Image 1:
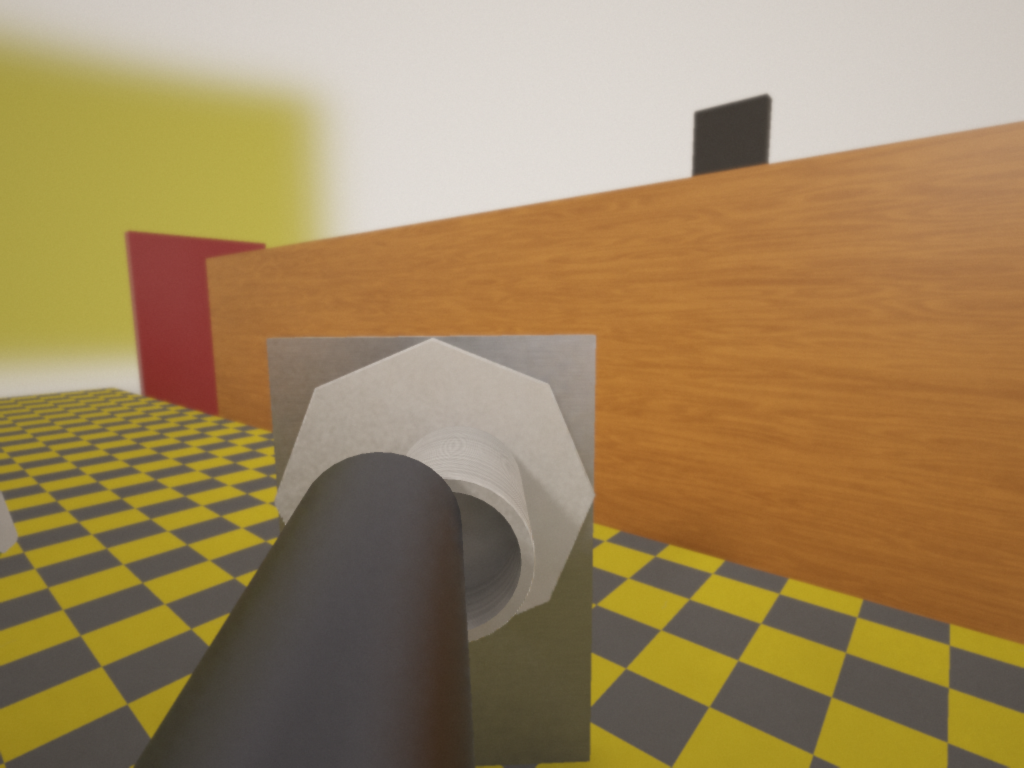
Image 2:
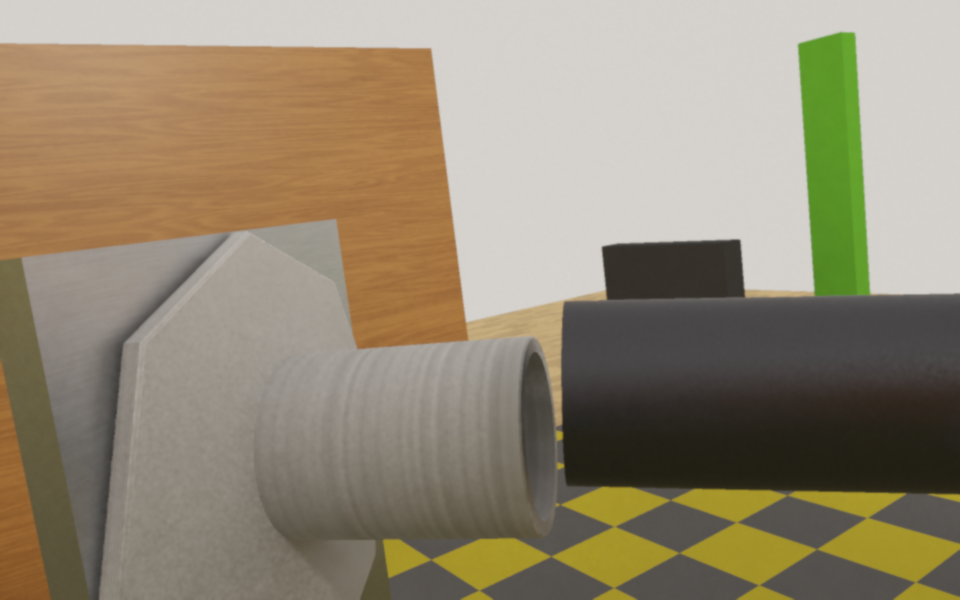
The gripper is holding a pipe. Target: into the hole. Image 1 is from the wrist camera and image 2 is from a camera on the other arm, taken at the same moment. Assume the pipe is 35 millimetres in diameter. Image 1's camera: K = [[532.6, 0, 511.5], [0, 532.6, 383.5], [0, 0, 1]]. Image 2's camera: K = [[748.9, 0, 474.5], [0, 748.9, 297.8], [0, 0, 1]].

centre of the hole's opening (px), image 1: (446,563)
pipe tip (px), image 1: (380,528)
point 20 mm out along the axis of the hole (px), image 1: (438,610)
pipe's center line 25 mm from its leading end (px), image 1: (362,598)
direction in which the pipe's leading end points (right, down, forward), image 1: [-0.12, -0.21, 0.97]
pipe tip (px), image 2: (566,392)
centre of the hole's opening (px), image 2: (541,434)
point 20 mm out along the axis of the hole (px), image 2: (636,430)
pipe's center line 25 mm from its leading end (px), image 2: (701,392)
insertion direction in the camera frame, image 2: [-0.96, 0.09, 0.25]
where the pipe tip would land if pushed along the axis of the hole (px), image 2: (523,394)
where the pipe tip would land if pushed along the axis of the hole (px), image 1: (387,514)
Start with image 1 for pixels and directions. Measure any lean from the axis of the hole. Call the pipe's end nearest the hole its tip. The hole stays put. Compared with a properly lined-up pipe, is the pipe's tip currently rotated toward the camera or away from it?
The tip is rotated 3° toward the camera.
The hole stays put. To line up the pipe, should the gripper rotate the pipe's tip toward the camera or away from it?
Rotate the tip 3° away from the camera.
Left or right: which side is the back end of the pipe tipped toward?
Right
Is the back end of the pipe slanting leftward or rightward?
It slants rightward.
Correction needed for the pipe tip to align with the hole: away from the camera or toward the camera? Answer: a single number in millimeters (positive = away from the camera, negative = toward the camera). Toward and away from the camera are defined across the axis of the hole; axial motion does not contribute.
8
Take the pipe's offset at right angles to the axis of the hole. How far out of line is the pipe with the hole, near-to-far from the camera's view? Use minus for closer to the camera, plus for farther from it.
-8 mm
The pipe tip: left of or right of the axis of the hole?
left
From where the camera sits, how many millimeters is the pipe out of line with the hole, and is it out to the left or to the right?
17 mm, to the left
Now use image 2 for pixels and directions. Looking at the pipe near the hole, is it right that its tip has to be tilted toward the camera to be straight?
No
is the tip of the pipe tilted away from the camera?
no
